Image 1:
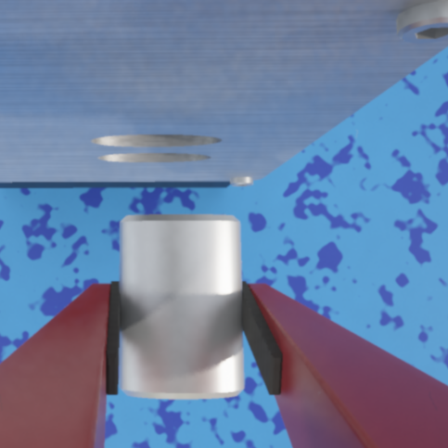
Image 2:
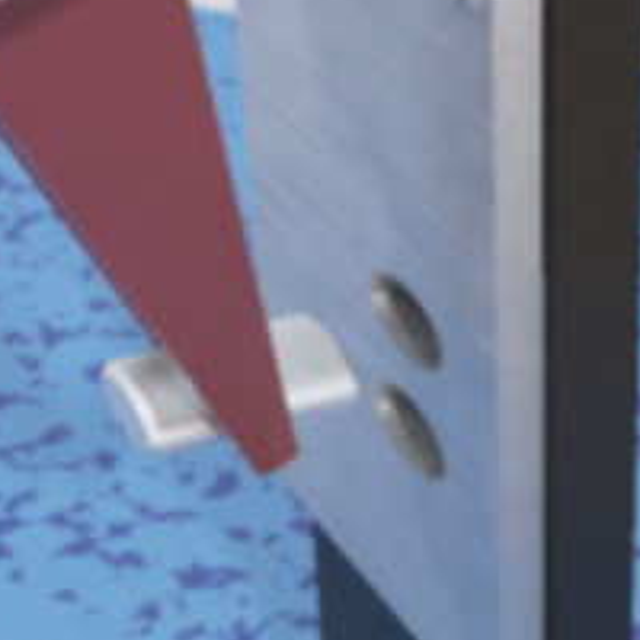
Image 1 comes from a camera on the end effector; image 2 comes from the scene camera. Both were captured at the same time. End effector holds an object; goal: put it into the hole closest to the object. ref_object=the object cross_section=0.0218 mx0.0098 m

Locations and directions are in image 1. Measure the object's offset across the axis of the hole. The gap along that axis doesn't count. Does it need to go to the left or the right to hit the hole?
left

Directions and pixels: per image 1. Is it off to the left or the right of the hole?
right
